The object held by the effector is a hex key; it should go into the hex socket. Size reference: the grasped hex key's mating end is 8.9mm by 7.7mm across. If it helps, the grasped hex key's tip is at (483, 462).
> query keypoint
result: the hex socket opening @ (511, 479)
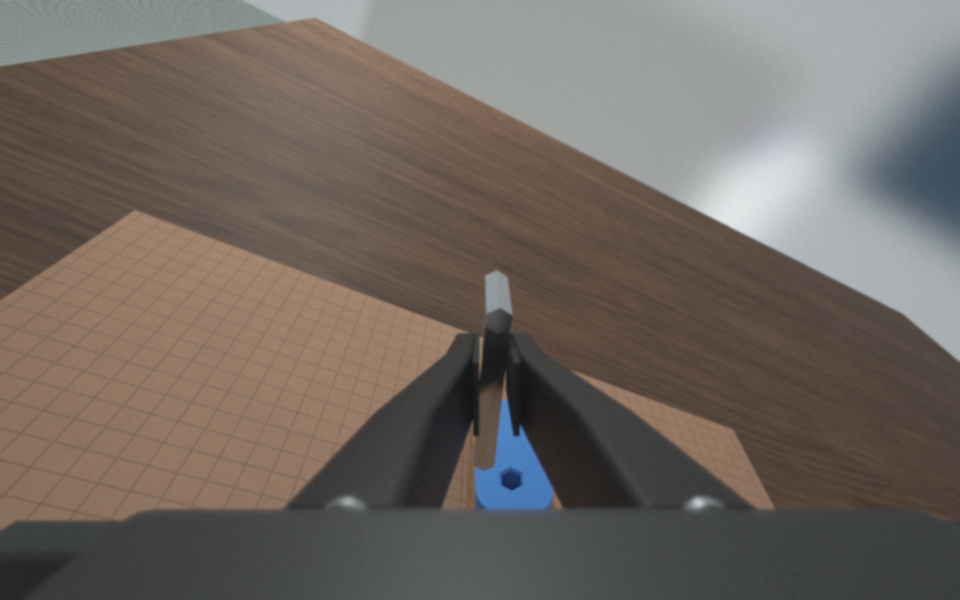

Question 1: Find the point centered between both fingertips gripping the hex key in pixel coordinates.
(492, 361)
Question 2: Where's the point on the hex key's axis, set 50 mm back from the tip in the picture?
(494, 349)
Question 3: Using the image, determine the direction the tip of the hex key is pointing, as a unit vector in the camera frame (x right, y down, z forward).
[-0.07, 0.88, 0.47]
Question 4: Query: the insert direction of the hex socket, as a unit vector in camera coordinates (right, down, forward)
[0.00, 0.82, 0.58]
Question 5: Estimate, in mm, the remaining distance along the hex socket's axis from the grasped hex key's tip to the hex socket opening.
20.6 mm
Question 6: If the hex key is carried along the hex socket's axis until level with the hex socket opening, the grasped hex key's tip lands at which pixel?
(483, 494)
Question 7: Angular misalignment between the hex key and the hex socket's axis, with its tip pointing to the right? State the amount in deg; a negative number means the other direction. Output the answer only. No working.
-3.3
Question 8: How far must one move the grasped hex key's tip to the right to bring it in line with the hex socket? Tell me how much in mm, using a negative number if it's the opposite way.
10.9
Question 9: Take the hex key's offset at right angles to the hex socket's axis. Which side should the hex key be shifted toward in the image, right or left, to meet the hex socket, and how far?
Right, 10.9 mm
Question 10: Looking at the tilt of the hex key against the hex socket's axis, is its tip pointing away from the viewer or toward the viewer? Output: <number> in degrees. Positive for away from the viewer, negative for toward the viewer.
-7.8
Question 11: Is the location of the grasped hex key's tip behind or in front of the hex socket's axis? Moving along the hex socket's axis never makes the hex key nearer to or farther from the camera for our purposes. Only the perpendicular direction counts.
In front
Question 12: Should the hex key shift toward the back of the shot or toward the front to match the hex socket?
Toward the back
